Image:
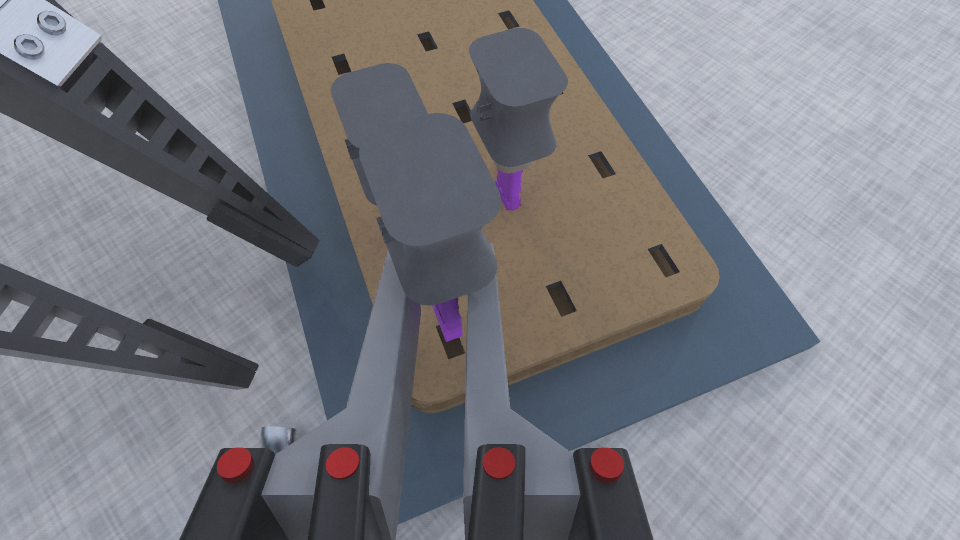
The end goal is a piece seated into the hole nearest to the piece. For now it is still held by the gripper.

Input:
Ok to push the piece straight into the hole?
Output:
Yes. It's lined up and straight, so slide it straight in.

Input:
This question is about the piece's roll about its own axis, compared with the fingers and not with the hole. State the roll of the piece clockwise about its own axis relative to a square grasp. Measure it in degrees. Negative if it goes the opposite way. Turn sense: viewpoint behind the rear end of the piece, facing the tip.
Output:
-22
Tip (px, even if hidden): (447, 322)
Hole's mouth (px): (450, 339)
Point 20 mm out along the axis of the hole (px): (446, 309)
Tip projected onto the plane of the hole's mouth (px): (449, 338)
